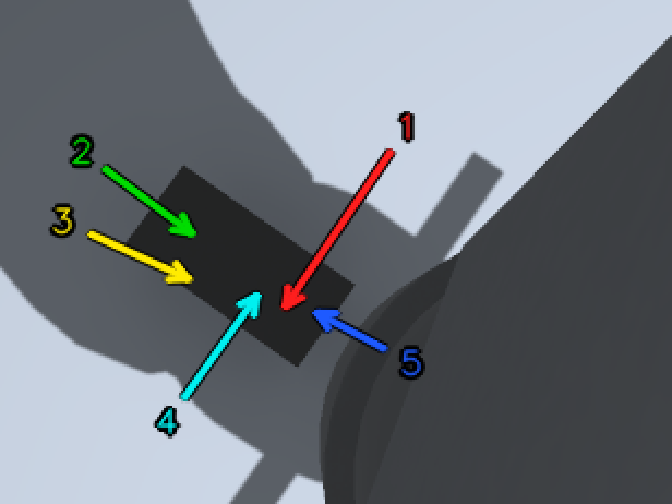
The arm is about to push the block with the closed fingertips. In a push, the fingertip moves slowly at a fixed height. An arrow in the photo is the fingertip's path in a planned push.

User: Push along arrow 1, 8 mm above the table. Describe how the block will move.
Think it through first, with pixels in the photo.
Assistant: The push goes from (390, 152) to (285, 306).
In the photo, it goes mostly down.
The center of mass is at (244, 271).
The push's line passes right of the center of mass.
Pushing down, right of the center of mass, turns it clockwise.
Answer: It slides, and turns clockwise by about 40° (seen from above).
